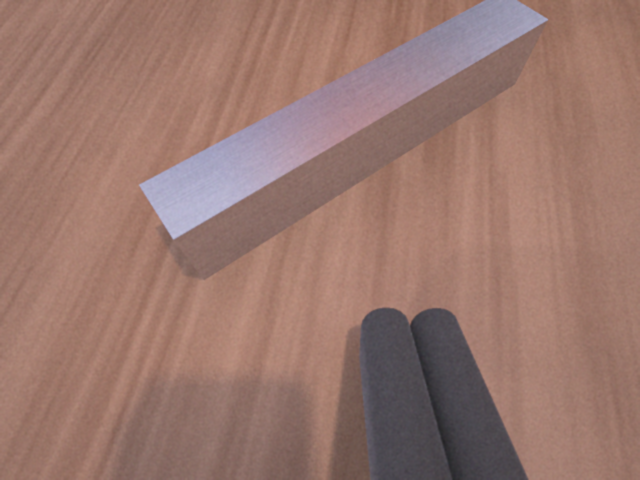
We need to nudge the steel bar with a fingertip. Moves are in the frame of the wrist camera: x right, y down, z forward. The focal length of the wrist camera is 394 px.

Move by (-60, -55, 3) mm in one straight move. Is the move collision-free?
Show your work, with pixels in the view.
Path of the gripper's tip: (406, 338) to (164, 118)
Height above the table: 9 mm to 32 mm
After 43 mm, a finger hits the steel bar at (234, 202).
Answer: No
